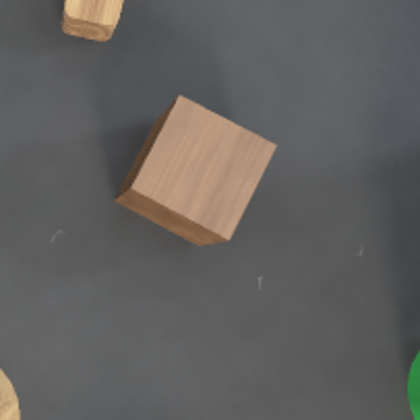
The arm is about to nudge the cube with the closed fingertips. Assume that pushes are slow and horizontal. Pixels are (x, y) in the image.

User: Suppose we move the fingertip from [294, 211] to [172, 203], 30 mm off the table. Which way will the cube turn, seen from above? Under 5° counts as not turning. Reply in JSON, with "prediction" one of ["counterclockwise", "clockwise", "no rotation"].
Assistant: {"prediction": "clockwise"}
